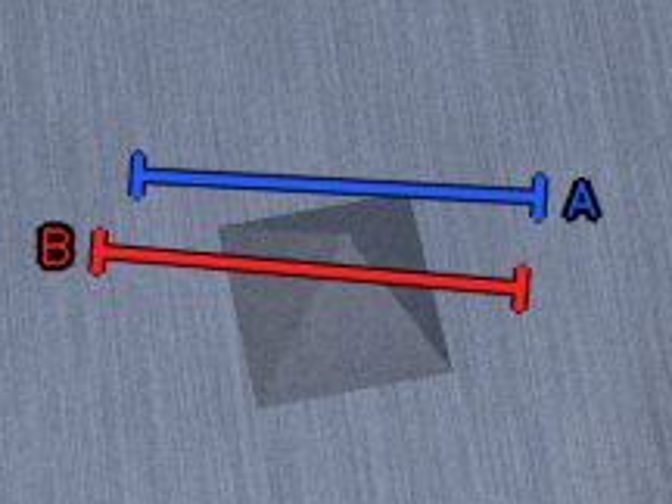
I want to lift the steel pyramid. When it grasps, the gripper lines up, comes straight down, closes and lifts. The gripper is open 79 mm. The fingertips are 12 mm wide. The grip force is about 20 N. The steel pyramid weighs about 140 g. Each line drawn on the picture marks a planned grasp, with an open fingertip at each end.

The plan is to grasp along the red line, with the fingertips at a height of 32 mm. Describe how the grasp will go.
The fingers miss it, and close on air.
